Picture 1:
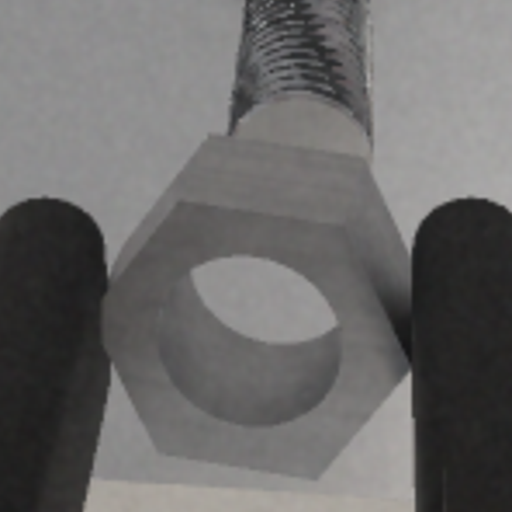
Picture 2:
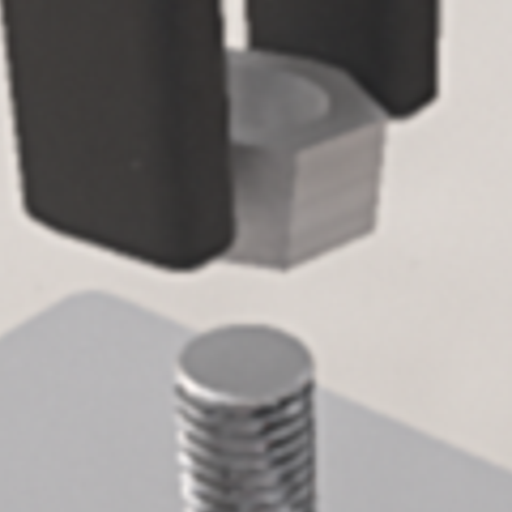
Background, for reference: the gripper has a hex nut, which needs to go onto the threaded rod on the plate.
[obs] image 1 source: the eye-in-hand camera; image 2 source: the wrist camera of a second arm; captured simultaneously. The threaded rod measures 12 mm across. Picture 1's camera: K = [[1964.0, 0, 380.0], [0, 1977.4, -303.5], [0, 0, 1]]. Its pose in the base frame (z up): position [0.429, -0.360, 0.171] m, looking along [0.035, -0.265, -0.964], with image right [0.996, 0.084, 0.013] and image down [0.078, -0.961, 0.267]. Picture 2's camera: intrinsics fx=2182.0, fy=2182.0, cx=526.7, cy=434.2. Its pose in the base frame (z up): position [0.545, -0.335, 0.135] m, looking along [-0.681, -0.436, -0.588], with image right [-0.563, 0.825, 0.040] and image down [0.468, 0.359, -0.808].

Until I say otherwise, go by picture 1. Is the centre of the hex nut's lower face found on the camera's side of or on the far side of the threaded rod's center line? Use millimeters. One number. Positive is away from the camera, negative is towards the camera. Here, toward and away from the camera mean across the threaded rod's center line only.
1
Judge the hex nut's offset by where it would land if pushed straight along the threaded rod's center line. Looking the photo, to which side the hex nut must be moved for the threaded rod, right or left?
Right
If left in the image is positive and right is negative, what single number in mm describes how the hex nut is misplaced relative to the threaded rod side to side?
+1 mm
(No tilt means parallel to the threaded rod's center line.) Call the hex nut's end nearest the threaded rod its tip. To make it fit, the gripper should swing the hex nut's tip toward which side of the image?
Left
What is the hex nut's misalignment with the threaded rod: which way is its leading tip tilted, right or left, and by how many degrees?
Right, 8 degrees
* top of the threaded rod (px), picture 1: (299, 162)
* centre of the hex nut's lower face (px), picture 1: (275, 264)
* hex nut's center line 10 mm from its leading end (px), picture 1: (249, 340)
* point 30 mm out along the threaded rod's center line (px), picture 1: (286, 396)
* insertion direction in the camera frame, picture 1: [-0.01, -0.27, 0.96]
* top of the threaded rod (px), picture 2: (244, 359)
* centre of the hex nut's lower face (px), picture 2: (239, 213)
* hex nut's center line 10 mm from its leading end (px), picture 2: (248, 97)
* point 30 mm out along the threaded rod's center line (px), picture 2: (230, 31)
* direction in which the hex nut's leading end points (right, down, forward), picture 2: [-0.13, 0.86, 0.50]
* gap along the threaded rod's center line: 13 mm
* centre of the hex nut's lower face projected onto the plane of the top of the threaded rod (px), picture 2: (245, 348)
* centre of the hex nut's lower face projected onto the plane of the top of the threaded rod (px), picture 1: (282, 172)
